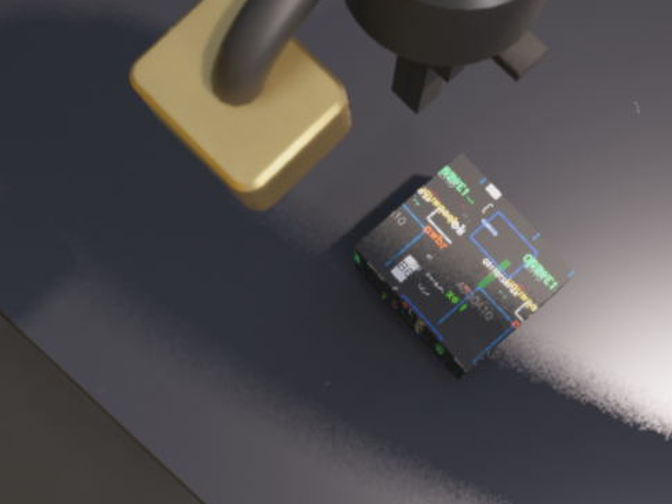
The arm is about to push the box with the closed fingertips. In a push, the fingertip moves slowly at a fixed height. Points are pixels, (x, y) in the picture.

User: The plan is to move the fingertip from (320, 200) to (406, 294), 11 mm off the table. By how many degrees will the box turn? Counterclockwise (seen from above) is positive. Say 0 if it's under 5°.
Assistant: 23
